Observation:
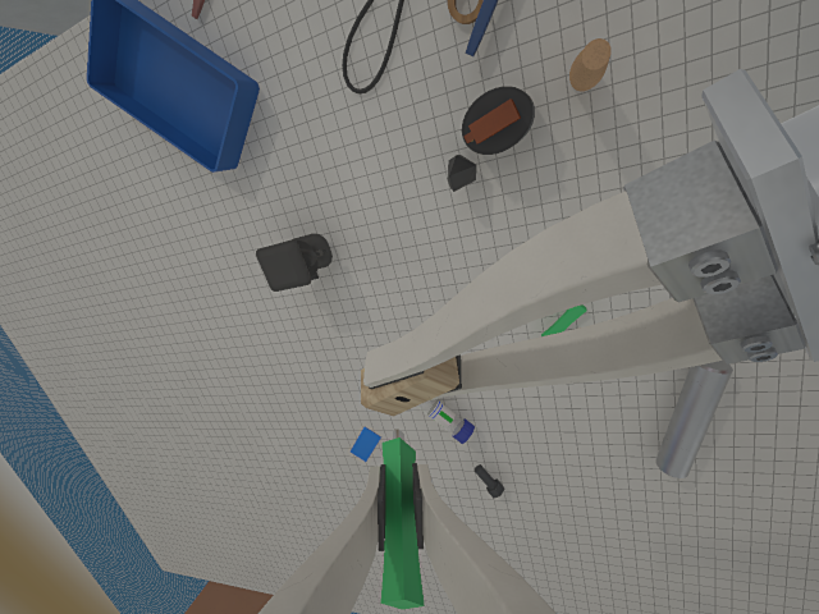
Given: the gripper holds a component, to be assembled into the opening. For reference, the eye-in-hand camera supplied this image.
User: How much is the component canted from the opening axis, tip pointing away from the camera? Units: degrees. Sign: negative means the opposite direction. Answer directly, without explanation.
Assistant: 9

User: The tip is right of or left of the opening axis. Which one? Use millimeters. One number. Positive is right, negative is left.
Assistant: -2

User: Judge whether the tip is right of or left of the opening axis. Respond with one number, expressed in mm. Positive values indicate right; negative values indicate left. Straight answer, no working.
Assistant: -2
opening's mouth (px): (402, 399)
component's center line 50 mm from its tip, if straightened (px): (408, 598)

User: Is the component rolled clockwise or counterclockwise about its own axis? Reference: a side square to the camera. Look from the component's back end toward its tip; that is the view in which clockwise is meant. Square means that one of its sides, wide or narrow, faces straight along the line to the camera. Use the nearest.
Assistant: counterclockwise
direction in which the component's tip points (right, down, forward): [-0.04, -0.70, 0.71]

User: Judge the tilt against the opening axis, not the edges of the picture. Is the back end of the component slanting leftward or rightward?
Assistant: It slants leftward.

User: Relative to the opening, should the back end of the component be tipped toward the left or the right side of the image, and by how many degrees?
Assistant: Toward the right side, 2 degrees

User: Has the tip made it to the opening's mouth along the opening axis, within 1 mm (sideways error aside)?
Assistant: no

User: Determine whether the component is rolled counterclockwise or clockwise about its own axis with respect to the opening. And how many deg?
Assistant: Unclear from this view: somewhere between 24° clockwise and 13° counterclockwise. A closer look or another angle would help.

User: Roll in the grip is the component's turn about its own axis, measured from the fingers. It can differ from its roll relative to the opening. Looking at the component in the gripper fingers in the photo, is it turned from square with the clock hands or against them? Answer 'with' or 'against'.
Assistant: against

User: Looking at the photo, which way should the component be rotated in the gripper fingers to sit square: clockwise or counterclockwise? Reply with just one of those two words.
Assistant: clockwise
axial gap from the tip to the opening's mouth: 11 mm
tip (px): (398, 432)

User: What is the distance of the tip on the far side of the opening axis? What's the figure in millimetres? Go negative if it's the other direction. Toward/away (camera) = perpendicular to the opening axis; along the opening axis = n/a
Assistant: 6

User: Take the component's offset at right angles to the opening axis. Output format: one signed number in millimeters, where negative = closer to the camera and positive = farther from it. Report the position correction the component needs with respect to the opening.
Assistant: -6
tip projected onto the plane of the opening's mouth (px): (397, 405)
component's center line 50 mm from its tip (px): (402, 596)
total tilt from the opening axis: 9°
